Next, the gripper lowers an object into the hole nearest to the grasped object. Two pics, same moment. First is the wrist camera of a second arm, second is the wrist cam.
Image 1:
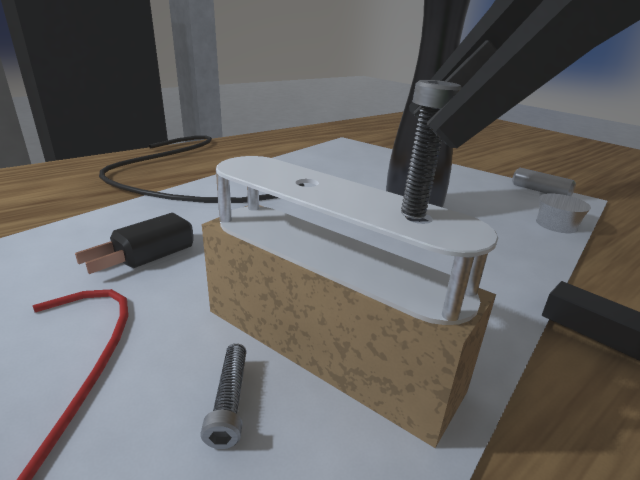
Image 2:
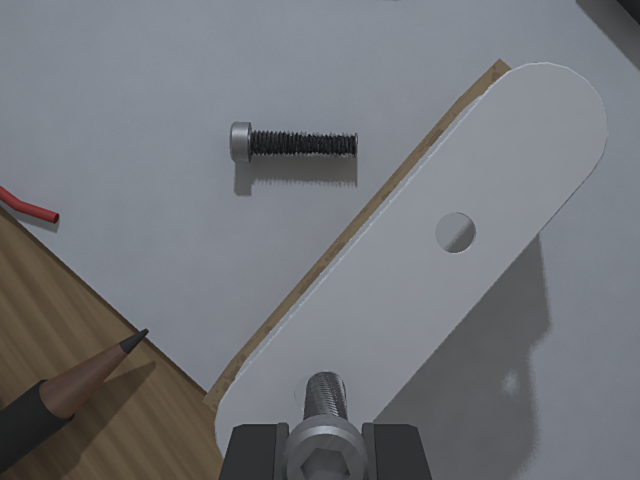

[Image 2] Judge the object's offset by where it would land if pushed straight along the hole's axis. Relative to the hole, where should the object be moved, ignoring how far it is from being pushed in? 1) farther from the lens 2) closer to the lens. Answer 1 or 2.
1

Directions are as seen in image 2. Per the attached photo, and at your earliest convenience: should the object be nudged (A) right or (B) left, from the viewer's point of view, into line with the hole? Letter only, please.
B

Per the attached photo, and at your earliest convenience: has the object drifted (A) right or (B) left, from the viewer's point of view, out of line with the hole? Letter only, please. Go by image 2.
A

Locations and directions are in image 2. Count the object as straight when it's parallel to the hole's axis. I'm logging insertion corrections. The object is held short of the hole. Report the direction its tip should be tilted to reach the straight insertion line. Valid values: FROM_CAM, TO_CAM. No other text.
FROM_CAM
